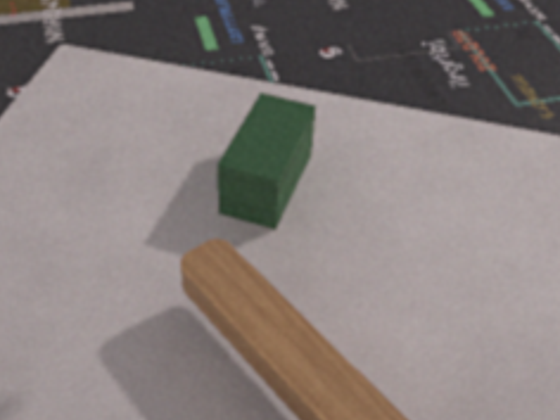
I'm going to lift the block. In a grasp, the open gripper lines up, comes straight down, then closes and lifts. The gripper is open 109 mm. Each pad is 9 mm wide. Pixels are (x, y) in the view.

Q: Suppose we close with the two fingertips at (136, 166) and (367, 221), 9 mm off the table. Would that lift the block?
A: Yes
